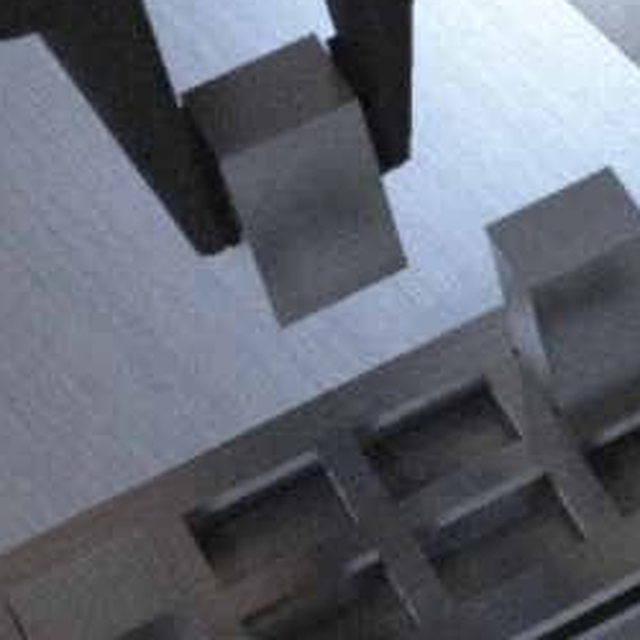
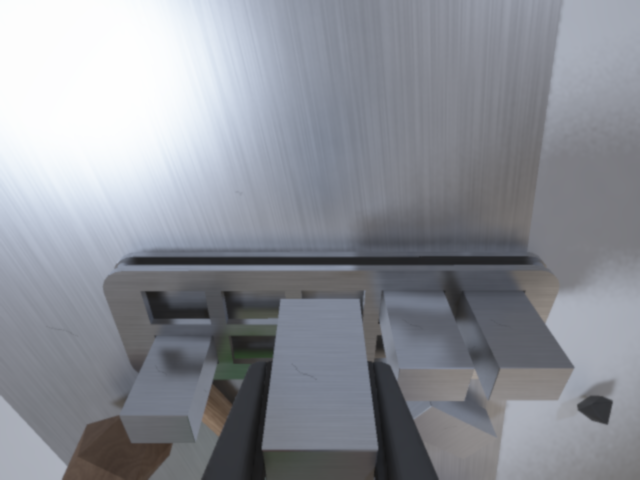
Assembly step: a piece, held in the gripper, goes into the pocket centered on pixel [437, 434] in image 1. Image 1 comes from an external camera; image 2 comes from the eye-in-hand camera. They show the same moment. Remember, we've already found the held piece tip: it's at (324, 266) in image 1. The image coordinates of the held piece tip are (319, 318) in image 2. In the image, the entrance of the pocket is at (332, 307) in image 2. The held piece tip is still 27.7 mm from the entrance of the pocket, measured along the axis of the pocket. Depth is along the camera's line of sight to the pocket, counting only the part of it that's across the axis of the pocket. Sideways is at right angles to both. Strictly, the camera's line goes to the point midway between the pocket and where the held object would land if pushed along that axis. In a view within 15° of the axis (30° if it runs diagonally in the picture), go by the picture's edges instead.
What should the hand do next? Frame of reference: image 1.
Shift the piece 8.9 mm right and 19.4 mm to the near side. Then push it straight in.
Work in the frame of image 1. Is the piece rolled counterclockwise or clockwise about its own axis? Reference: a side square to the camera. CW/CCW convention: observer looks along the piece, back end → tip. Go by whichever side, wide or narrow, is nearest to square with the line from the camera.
counterclockwise
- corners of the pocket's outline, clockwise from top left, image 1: (349, 431), (479, 365), (525, 437), (393, 504)
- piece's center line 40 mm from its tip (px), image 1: (273, 114)
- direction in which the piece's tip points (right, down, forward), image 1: [0.00, 0.60, 0.80]
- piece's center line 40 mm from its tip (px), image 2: (319, 449)
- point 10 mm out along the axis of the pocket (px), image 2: (333, 326)
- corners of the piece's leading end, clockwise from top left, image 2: (280, 298), (359, 298), (356, 337), (283, 337)
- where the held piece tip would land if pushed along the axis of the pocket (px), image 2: (319, 264)
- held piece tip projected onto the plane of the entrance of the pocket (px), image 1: (356, 362)
